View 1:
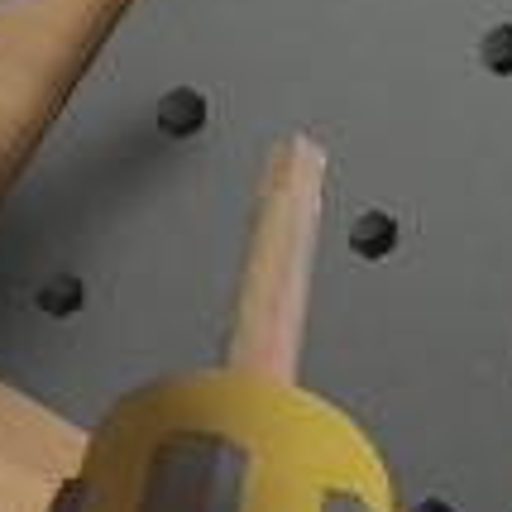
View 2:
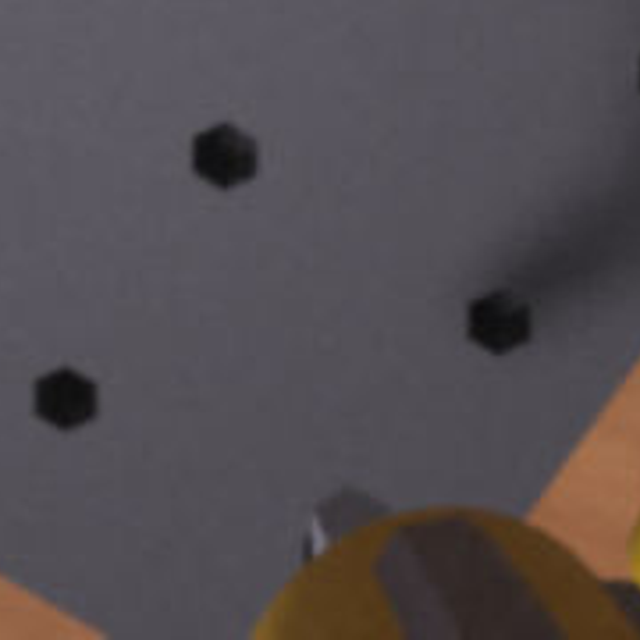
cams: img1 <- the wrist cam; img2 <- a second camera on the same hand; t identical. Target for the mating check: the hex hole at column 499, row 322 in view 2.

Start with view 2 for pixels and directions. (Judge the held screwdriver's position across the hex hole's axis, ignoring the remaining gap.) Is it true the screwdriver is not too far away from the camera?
No
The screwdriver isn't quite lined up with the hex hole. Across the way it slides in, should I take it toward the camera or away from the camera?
toward
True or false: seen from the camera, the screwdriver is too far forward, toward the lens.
False
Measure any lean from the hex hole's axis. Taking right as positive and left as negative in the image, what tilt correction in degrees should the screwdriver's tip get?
9.5°
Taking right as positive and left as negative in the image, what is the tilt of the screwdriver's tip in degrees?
-9.5°
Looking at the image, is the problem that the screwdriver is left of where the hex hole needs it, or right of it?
It's left of it.
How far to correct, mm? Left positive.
-9.6 mm
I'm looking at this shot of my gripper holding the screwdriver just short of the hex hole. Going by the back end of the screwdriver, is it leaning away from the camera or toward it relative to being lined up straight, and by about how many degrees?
Toward the camera, 20.1°
